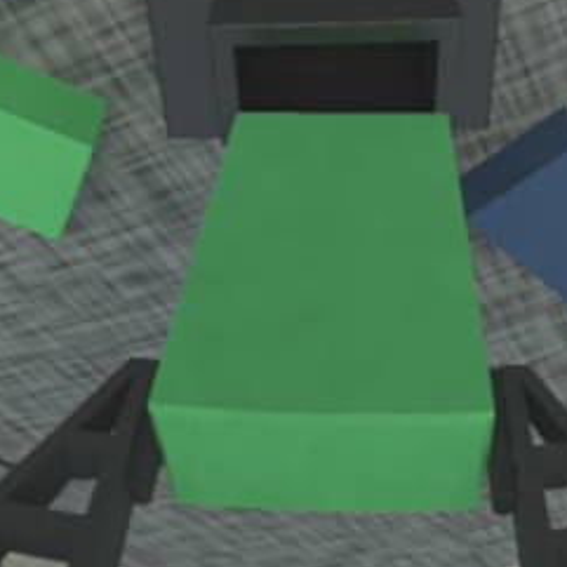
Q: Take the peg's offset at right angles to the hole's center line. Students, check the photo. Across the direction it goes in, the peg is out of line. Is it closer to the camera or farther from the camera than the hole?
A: Farther
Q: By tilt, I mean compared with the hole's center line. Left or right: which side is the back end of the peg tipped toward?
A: Left
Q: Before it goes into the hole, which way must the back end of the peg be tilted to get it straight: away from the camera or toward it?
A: The back end must be tilted 9° away from the camera.
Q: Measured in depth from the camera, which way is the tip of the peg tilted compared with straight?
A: Away from the camera
